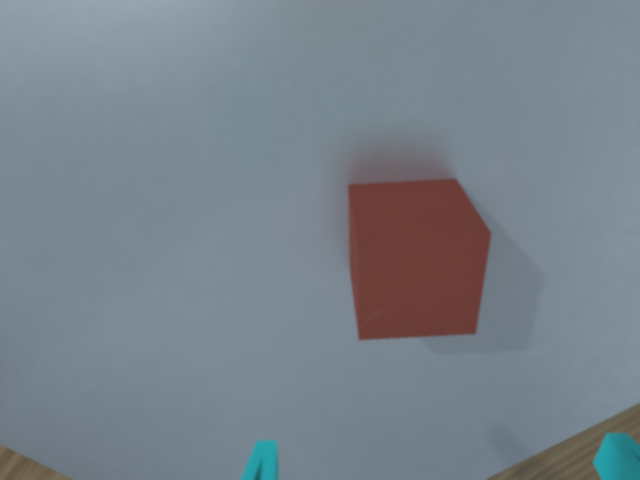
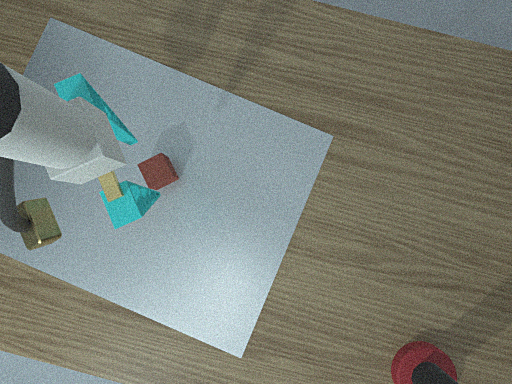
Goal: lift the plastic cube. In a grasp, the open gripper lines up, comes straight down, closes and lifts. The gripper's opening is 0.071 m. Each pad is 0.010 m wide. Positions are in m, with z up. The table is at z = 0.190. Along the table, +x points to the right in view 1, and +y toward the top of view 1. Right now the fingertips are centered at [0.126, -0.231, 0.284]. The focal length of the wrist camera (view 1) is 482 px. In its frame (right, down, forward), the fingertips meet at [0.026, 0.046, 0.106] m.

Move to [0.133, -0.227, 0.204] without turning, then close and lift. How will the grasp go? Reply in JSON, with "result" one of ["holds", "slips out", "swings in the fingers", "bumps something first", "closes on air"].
{"result": "holds"}

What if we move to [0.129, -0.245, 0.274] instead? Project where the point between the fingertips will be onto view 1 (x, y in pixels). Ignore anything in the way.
[436, 451]

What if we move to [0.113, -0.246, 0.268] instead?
[370, 433]

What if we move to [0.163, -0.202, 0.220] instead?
[525, 201]
